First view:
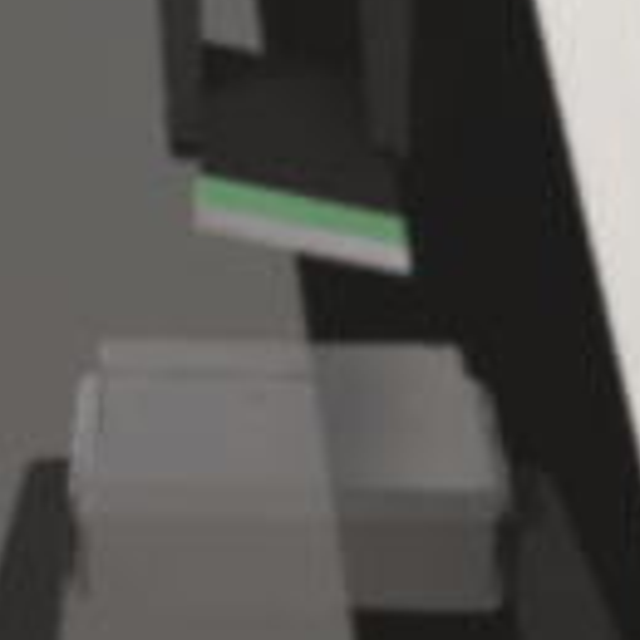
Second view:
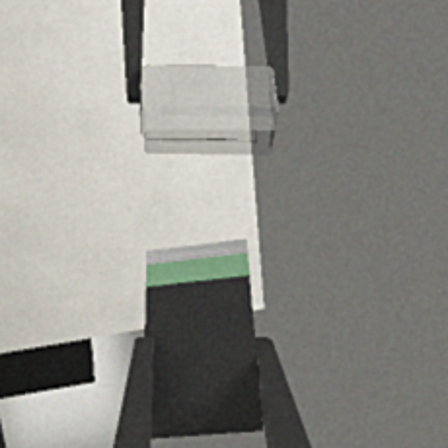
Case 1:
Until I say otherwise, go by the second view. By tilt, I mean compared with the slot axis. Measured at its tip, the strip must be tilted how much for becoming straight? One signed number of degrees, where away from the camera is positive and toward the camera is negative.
-2°
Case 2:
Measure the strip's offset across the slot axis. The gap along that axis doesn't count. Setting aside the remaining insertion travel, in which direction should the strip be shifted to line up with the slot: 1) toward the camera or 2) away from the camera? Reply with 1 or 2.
1
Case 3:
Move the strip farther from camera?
No
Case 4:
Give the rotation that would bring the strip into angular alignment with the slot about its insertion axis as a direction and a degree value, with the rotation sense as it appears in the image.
clockwise 13 deg
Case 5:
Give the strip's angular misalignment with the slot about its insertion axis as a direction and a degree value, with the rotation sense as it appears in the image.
anticlockwise 13 deg
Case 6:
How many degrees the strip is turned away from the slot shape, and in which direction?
13° counterclockwise
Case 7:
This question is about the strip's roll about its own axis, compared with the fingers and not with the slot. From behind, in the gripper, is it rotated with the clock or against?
against
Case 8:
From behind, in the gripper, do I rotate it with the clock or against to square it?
with
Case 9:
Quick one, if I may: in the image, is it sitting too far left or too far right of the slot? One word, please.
left
